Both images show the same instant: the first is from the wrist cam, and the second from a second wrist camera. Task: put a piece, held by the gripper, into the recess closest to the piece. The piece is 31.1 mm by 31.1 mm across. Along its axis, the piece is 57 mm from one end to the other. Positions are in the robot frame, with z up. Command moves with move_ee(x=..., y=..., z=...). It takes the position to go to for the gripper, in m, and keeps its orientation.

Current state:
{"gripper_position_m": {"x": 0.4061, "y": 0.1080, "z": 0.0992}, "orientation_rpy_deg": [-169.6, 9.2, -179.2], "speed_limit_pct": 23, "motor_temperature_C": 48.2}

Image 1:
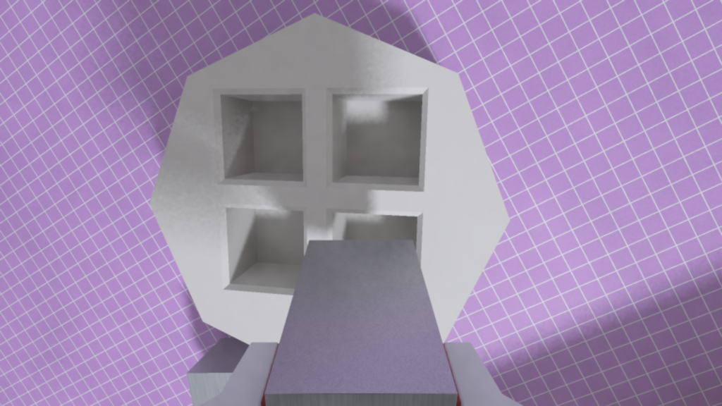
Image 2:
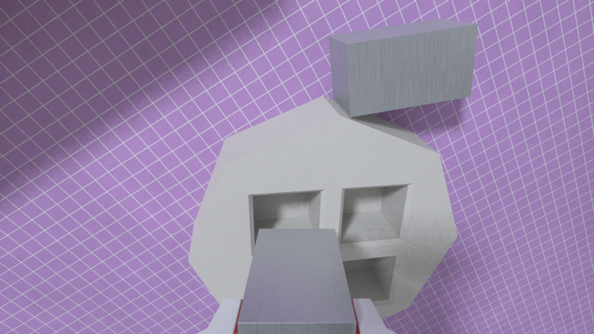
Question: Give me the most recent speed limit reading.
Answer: 23%
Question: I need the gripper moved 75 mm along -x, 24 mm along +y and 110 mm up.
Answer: move_ee(x=0.3311, y=0.1320, z=0.2092)
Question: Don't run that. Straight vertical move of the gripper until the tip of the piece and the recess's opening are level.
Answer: move_ee(x=0.4061, y=0.1080, z=0.0713)
